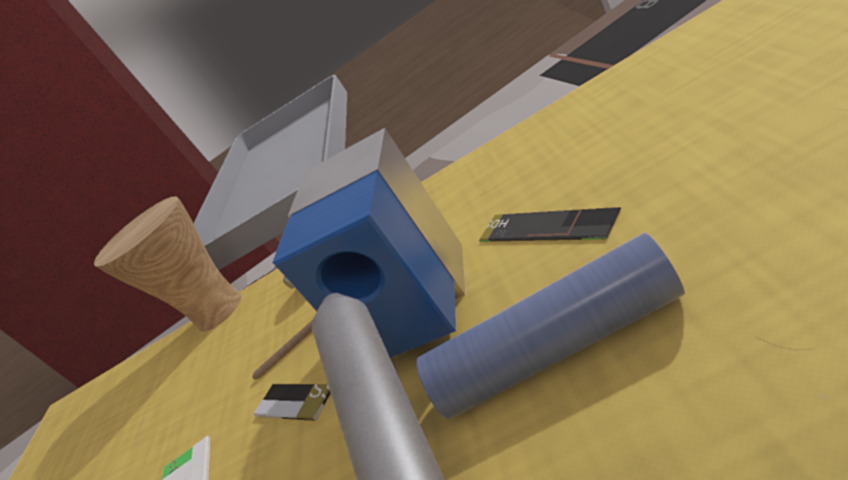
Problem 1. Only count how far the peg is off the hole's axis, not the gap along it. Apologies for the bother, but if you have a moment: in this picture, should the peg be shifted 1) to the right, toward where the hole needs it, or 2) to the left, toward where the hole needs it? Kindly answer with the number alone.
1

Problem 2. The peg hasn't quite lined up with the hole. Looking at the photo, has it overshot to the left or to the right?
It has overshot to the left.

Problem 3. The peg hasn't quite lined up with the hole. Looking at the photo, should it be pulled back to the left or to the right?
It should be pulled back to the right.

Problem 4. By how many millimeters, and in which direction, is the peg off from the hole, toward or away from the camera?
3.6 mm toward the camera

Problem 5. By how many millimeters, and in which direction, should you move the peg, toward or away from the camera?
3.6 mm away from the camera

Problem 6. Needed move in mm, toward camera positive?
-3.6 mm

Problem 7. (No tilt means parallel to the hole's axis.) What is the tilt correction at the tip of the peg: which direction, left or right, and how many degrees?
Right, 19°

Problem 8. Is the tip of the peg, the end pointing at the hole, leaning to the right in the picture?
No

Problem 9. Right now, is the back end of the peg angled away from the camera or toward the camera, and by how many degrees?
Toward the camera, 10 degrees

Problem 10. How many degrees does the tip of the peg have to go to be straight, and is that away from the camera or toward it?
10°, toward the camera
